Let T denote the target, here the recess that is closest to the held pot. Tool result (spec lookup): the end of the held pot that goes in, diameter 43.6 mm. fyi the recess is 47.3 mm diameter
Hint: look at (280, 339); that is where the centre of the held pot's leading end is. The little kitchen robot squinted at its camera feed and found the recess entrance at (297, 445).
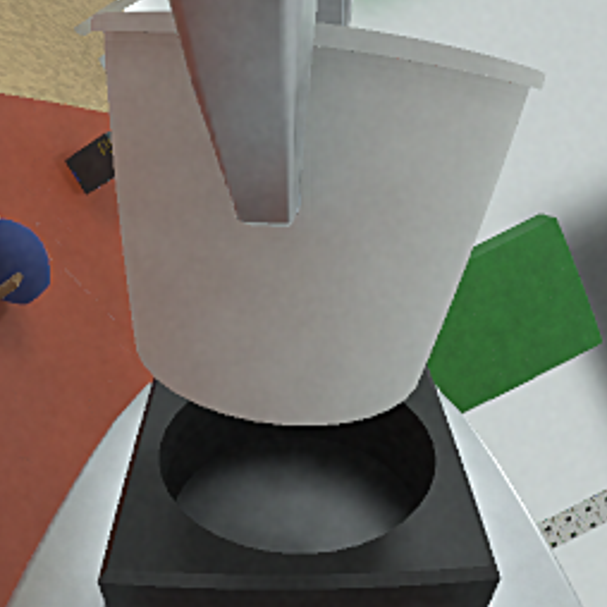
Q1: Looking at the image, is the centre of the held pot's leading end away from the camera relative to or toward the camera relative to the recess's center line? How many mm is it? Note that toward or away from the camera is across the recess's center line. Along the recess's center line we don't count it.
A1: away, 0.6 mm

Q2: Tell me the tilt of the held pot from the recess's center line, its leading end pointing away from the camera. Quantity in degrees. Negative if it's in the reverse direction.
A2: -3

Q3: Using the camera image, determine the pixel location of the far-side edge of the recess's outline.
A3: (297, 368)

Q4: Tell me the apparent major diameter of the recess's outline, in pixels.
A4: 277 px

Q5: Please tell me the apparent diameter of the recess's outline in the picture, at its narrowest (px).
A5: 183 px

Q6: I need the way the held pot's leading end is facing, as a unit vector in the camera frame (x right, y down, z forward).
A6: [-0.11, 0.87, 0.49]

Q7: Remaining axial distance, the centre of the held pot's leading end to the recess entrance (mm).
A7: 20.5 mm

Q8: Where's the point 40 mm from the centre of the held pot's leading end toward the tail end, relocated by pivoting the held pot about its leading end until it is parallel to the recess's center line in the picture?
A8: (280, 66)

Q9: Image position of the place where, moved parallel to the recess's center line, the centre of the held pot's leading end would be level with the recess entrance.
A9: (279, 442)

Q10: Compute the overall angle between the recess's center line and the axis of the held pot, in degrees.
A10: 7 degrees
